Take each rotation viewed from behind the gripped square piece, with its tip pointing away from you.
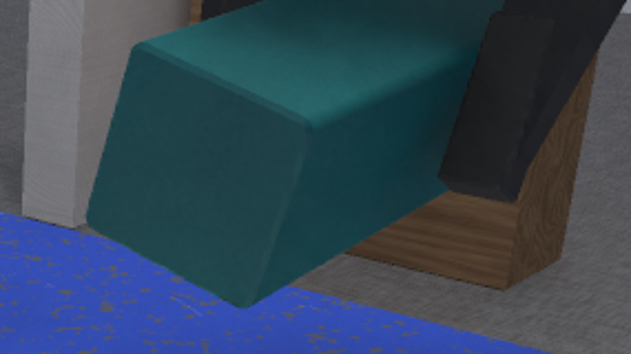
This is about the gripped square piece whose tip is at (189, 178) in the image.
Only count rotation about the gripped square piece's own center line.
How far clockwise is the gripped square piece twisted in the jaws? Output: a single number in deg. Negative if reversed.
-15
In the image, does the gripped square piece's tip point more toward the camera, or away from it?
Toward
